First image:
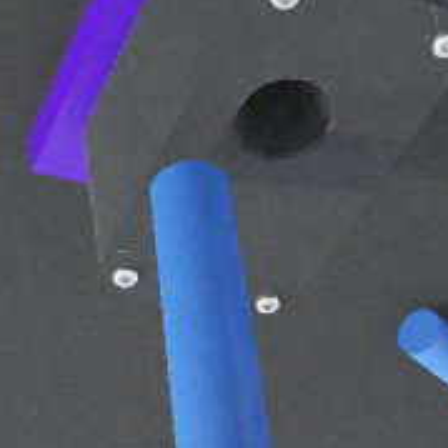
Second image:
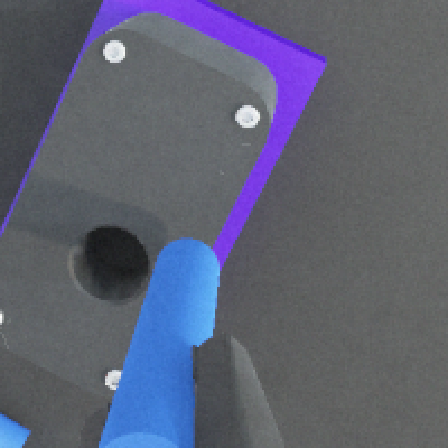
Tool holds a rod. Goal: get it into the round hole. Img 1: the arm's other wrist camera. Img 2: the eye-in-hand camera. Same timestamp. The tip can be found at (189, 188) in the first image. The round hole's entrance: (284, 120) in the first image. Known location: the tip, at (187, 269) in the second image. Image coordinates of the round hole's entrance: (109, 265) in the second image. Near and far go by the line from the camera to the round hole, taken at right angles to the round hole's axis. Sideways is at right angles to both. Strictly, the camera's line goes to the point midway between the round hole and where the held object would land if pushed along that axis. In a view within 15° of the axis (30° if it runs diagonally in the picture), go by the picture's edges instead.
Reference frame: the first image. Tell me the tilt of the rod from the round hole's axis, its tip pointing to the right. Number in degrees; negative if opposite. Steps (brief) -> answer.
Tip at (189, 188)
30 mm back along its center line: (209, 342)
If it were straight, that would be at (222, 335)
The difference has a component of 14.2 px to the left
At about 7.18 px/mm, that's 14.2 / 7.18 = 2.0 mm
Its back end leans asin(2.0 / 30) = 4° that way, so its tip points to the right
Answer: 4
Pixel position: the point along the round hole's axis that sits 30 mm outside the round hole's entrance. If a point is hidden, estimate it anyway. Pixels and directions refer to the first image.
(327, 255)
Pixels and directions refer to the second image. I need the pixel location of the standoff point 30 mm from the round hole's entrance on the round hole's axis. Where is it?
(77, 319)
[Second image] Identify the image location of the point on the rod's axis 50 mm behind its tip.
(166, 368)
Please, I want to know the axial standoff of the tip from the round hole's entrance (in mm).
9.6 mm
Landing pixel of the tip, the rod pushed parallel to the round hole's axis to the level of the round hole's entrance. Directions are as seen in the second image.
(193, 253)
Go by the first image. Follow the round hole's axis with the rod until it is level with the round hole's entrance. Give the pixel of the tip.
(180, 147)
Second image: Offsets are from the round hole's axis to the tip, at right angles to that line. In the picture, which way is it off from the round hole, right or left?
right
